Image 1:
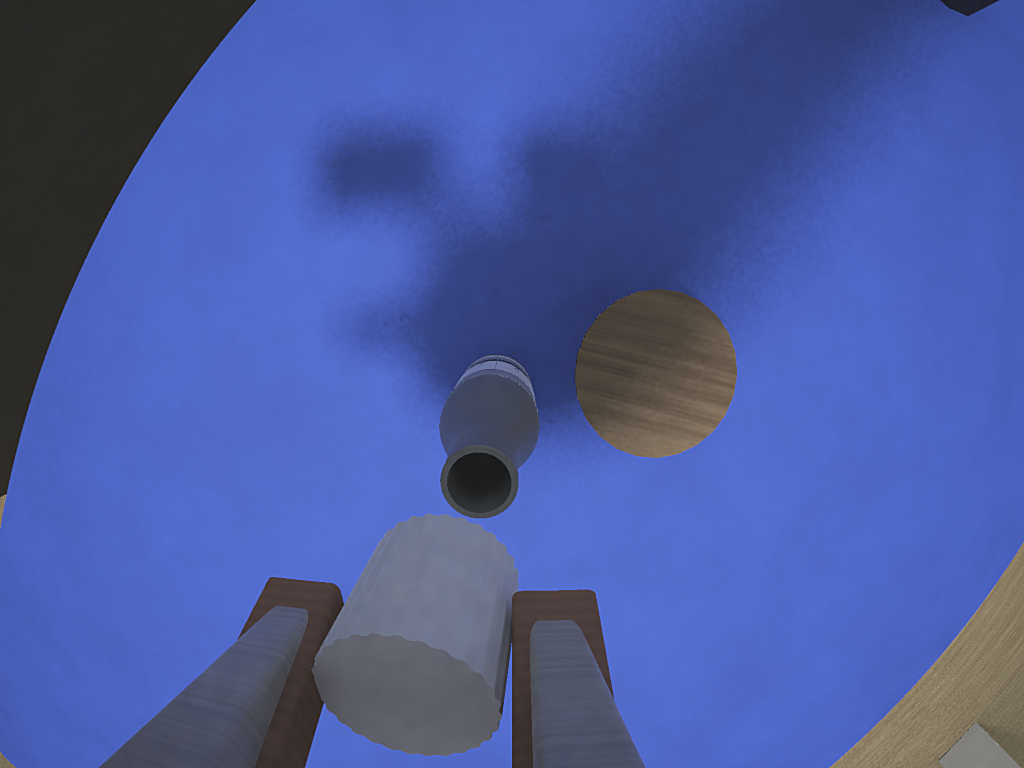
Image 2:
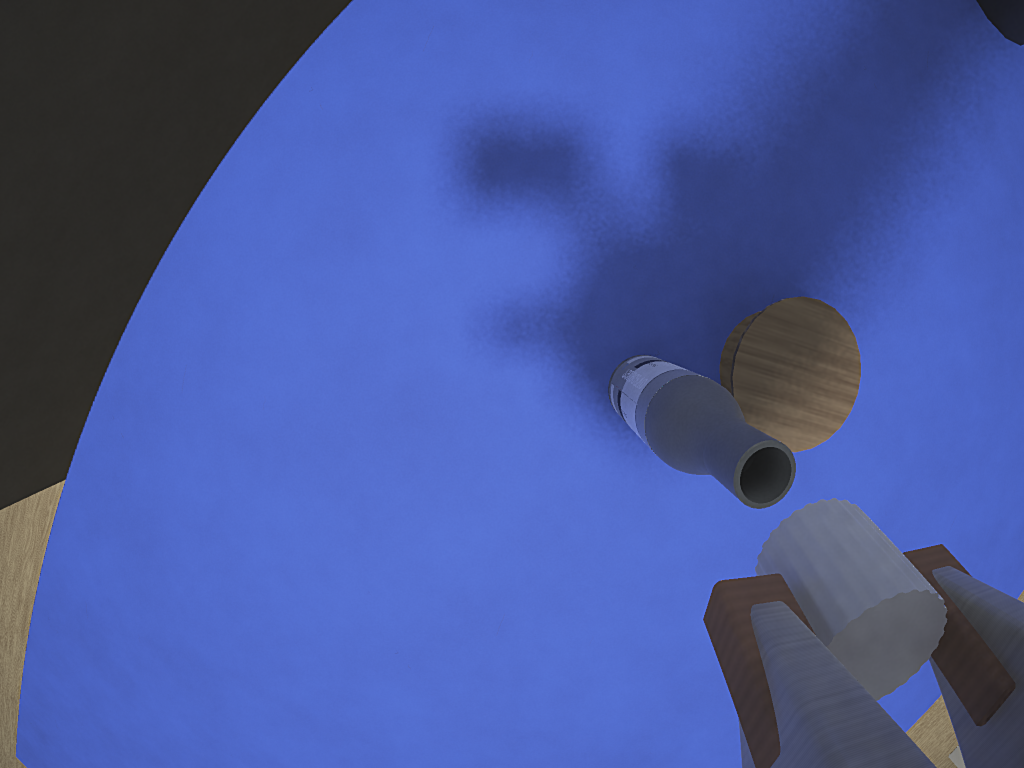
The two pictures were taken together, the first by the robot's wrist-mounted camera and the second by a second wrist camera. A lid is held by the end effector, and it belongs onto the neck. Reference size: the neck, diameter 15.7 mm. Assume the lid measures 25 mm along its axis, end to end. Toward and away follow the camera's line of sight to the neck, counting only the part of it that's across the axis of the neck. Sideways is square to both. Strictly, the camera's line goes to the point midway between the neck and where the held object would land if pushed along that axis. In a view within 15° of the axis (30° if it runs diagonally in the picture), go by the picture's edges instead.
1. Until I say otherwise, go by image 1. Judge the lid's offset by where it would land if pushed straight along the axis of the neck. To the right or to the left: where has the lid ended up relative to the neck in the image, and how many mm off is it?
To the left, 2 mm

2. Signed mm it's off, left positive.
2 mm

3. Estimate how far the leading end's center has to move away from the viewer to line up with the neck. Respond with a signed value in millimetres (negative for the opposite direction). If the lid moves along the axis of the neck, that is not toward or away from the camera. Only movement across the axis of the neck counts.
-6

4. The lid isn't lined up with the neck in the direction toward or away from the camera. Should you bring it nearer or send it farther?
Nearer

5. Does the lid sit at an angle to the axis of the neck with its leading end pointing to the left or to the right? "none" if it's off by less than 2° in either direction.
right

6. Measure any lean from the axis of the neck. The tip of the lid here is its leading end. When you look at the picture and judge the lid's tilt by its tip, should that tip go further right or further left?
The tip should go further left.

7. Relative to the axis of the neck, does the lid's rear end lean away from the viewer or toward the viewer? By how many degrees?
away, 8°

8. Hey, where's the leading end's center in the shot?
(445, 576)

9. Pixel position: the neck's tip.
(479, 483)

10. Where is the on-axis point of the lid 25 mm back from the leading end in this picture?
(404, 700)

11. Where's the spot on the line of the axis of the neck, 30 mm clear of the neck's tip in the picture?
(466, 551)

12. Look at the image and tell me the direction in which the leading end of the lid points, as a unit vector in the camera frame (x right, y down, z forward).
[0.08, -0.28, 0.96]

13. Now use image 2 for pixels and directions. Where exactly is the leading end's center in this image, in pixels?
(814, 556)

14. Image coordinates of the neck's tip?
(766, 475)

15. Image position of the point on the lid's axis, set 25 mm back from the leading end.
(880, 654)

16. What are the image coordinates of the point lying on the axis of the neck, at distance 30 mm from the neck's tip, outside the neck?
(841, 530)

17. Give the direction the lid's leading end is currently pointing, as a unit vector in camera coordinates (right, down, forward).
[0.08, -0.28, 0.96]

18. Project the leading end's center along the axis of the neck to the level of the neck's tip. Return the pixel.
(749, 498)

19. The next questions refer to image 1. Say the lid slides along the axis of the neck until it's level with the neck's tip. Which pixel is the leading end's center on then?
(461, 506)

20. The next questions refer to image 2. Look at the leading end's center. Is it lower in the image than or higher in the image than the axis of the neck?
lower

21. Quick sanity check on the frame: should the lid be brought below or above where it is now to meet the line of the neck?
Above
